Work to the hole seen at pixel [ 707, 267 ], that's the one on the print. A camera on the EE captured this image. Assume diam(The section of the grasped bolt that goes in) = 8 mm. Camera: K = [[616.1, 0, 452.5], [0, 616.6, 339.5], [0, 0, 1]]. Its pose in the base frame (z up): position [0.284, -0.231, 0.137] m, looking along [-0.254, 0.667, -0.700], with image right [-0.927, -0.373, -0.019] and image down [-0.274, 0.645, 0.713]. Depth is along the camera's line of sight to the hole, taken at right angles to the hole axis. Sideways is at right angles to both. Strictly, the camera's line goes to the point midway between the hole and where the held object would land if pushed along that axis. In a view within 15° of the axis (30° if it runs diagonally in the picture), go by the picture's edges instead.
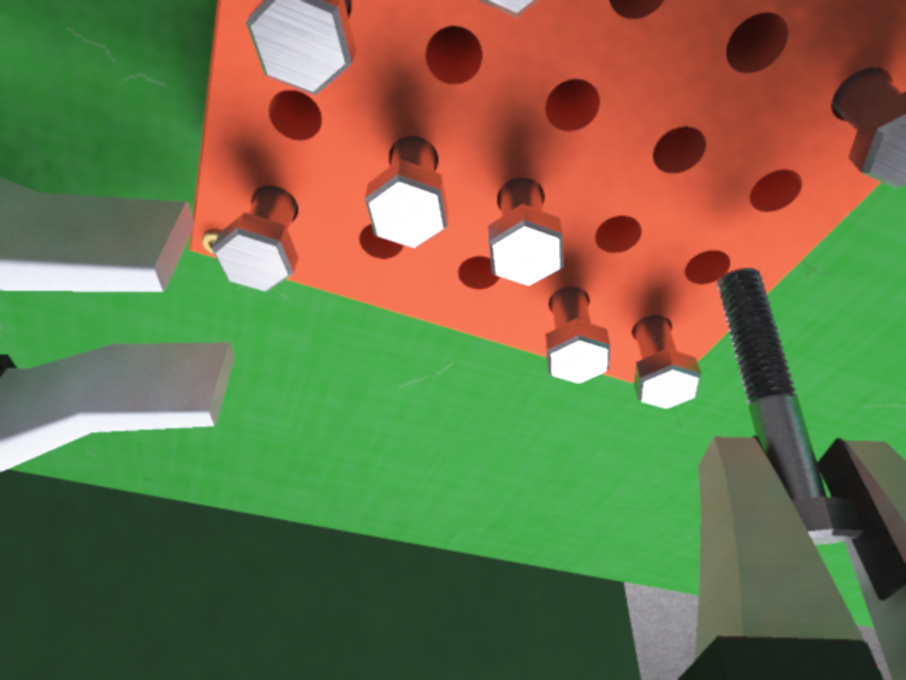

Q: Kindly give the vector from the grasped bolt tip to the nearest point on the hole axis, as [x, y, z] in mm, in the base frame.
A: [-2.4, 7.0, 0.0]
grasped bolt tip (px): [738, 277]
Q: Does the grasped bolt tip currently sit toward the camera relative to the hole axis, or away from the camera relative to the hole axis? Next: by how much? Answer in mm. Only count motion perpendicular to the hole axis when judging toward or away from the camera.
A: toward, 5.9 mm
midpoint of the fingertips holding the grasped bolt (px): [787, 449]
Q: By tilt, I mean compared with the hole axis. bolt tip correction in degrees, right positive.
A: -8
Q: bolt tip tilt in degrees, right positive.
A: 8
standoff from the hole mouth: 12.2 mm
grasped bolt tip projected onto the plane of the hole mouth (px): [720, 239]
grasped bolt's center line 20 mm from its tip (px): [765, 376]
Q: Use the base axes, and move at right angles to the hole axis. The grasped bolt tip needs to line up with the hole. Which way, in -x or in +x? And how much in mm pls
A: -x, 2.4 mm
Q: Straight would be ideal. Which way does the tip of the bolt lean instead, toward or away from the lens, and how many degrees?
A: Toward the lens, 17°
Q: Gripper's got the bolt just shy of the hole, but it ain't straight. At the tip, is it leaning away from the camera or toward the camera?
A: Toward
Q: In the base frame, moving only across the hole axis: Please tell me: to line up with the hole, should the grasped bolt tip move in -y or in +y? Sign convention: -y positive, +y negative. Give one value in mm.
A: -7.0
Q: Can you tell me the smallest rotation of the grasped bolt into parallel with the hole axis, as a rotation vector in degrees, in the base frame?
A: [16, 10, 0]
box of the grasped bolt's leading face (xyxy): [716, 266, 760, 288]
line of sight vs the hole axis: 43°
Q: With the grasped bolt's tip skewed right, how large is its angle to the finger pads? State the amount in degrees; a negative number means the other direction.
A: -3
